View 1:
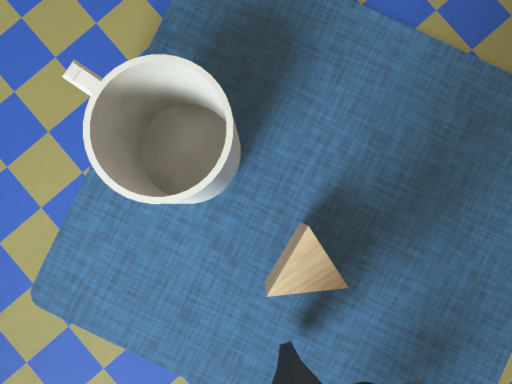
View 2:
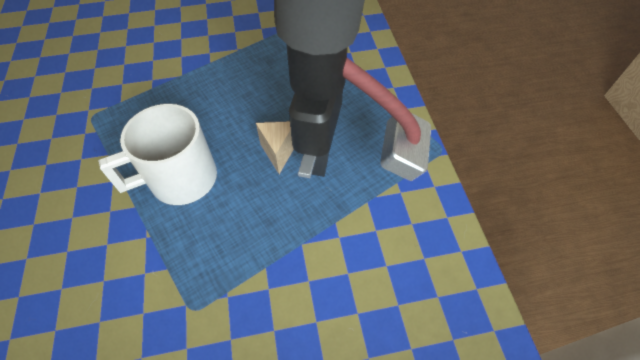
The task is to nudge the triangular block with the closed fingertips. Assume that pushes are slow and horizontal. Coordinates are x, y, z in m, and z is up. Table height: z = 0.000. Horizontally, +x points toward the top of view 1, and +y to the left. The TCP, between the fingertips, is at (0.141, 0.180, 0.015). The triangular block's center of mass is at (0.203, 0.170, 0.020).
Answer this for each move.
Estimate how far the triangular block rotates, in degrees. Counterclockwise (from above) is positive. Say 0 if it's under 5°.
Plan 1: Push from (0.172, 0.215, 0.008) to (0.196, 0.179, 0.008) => 0
